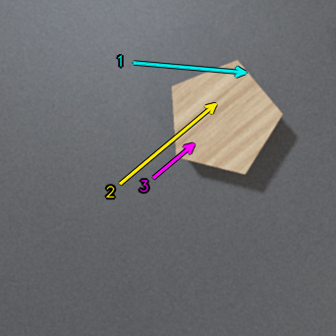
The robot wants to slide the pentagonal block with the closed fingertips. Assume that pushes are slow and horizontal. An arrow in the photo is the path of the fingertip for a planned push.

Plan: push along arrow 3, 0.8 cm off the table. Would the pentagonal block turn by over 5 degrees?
No
